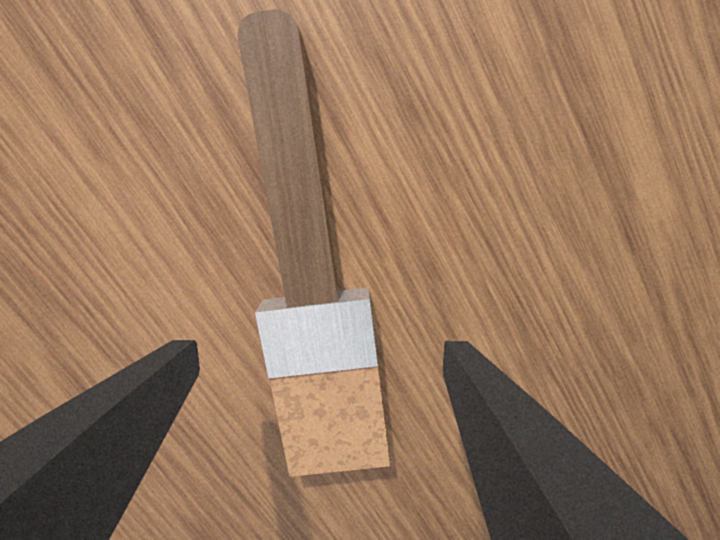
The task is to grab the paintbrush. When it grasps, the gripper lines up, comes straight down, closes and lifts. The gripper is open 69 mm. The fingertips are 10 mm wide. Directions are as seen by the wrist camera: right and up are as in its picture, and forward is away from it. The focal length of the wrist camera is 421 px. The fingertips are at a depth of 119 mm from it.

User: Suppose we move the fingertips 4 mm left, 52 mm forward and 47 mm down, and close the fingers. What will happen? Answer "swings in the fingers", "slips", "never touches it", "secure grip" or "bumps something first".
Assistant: secure grip

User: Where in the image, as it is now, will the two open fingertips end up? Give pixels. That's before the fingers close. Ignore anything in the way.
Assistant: (238, 445) and (408, 445)

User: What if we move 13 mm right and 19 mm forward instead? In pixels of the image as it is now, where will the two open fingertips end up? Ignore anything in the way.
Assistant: (260, 343) and (471, 344)

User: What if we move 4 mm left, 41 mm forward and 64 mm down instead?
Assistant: (230, 502) and (411, 502)
